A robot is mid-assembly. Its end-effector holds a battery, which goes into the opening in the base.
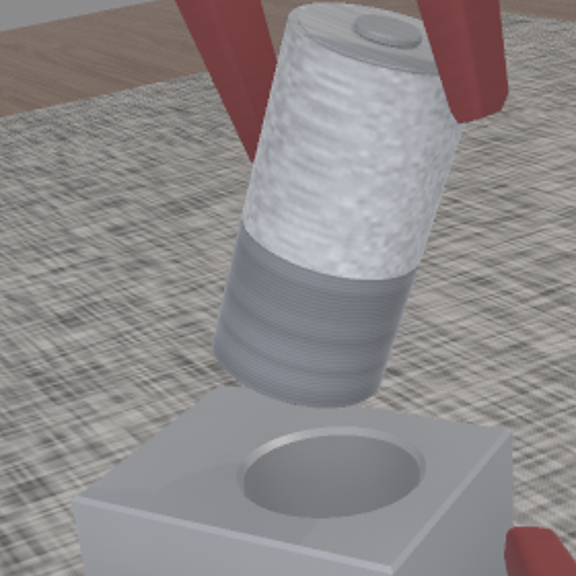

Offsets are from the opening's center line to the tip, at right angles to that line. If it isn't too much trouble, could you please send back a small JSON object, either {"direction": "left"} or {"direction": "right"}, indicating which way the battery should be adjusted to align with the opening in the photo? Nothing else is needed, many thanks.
{"direction": "right"}
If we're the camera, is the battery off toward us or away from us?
toward us
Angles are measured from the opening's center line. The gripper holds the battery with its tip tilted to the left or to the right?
The tip is tilted to the left.
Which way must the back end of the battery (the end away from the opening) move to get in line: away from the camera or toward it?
Away from the camera
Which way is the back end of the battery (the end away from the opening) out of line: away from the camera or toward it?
Toward it
